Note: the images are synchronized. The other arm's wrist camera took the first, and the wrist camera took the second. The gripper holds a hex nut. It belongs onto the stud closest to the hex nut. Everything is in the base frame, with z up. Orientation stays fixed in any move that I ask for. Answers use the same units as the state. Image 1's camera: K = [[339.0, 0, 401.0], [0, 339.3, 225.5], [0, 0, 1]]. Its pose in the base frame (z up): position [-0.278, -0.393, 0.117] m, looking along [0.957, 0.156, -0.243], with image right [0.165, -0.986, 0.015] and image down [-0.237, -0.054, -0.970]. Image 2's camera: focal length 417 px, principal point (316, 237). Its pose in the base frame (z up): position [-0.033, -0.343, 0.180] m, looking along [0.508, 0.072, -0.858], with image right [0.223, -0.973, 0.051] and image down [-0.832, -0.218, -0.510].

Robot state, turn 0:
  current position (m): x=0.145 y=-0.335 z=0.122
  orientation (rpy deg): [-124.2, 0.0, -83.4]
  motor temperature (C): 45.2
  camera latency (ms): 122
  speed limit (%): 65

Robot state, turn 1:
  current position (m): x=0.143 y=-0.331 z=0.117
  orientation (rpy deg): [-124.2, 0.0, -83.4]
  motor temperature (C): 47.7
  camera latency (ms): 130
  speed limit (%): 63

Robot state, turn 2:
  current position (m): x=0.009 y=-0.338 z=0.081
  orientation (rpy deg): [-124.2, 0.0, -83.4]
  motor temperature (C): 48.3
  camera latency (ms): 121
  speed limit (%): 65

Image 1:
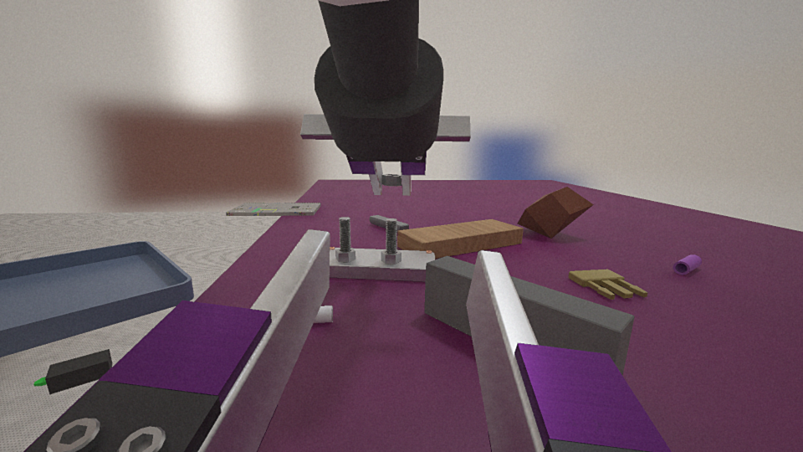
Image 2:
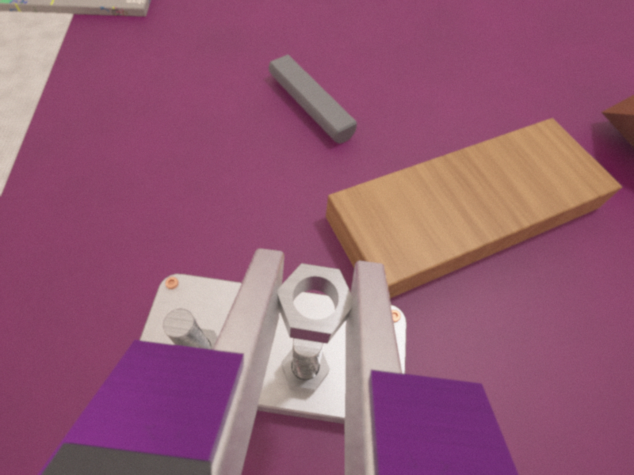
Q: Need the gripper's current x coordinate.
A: 0.009 m
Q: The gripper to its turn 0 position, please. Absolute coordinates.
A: x=0.145 y=-0.335 z=0.122
